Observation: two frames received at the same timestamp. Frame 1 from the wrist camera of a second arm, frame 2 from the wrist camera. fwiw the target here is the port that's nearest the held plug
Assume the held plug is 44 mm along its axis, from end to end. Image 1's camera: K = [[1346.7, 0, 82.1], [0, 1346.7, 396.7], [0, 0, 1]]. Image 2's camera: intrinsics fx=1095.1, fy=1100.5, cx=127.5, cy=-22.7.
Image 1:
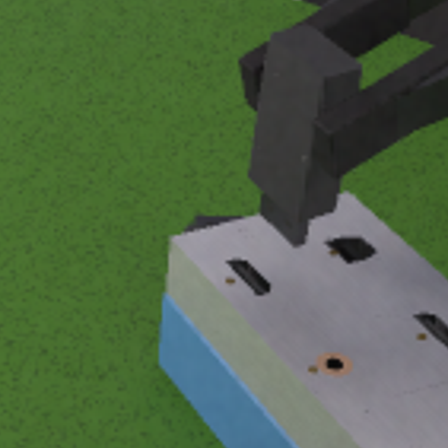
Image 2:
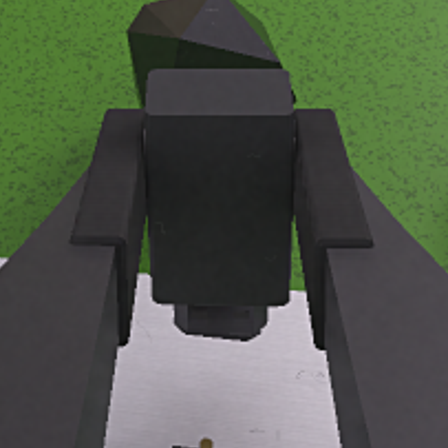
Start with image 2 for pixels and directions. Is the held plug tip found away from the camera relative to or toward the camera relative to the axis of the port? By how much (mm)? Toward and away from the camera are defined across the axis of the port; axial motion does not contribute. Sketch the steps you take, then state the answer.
Image 2: bottom at (220, 322), port at (217, 326)
Image 1: bottom at (284, 228), port at (250, 276)
Let g be the gap along the axis, d the offset away from image 2's camera, and s the offset to the right in image 2
s ≈ 0.5 mm
In image 2 it looks 0.5 mm out along the axis: 0.65 g + 0.76 d = 0.5
In image 1 it looks 11.2 mm out along the axis: 0.82 g - 0.33 d + 0.47 s = 11.2
Solving: g = 10.1 mm, d = -8.0 mm
Answer: 8.0 mm toward

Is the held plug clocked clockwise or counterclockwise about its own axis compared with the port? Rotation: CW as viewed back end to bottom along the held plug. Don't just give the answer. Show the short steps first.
Across its bottom, its midline runs from (174, 321) to (267, 323)
Matched to the port, that would run from (174, 319) to (267, 326)
So it's rolled about 4° counterclockwise
Answer: counterclockwise

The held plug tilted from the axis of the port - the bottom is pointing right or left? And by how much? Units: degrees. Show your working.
Bottom at (220, 322)
30 mm back along its center line: (219, 171)
If it were straight, that would be at (231, 173)
The difference has a component of 12.6 px left
At about 7.35 px/mm, that's 12.6 / 7.35 = 1.7 mm
Its back end leans asin(1.7 / 30) = 3° that way, so its bottom points right
Answer: 3° right

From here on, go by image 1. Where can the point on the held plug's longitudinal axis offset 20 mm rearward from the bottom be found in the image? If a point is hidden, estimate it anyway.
(298, 151)

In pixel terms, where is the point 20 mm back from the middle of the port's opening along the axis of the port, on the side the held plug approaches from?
(260, 199)

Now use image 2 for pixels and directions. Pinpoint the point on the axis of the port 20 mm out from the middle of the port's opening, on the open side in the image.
(223, 237)

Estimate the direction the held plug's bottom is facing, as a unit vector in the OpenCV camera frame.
[0.05, 0.85, 0.52]

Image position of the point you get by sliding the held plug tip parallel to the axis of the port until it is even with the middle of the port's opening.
(217, 366)

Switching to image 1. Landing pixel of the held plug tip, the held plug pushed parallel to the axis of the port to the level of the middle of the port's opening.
(279, 266)
